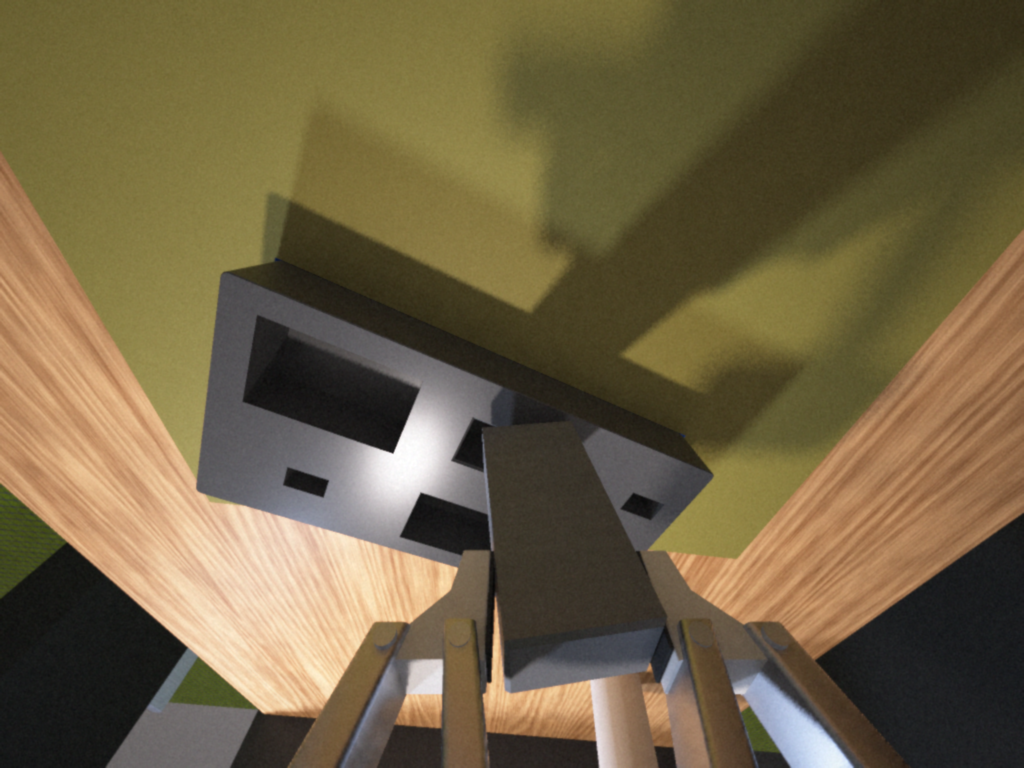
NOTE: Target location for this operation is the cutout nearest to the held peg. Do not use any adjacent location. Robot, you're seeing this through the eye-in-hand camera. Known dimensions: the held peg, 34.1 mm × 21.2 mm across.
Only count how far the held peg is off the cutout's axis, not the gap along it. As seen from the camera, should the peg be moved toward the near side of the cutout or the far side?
far
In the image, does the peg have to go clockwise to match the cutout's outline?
Yes.
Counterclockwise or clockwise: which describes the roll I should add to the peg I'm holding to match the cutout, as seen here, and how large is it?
Clockwise, 25°.
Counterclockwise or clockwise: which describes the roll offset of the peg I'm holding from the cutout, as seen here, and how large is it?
Counterclockwise, 25°.
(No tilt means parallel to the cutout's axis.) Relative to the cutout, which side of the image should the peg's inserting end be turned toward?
Right
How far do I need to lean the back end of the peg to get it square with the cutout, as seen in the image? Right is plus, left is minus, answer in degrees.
-6°
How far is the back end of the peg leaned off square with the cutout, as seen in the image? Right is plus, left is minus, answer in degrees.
6°
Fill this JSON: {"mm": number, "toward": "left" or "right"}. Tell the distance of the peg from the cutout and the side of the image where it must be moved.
{"mm": 9.8, "toward": "left"}
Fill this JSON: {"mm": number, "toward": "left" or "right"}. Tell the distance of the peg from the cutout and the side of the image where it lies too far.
{"mm": 9.8, "toward": "right"}
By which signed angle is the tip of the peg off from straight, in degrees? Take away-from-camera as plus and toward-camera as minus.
-3°
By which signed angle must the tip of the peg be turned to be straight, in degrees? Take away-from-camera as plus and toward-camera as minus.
+3°
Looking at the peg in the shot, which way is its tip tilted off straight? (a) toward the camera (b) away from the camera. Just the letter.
a
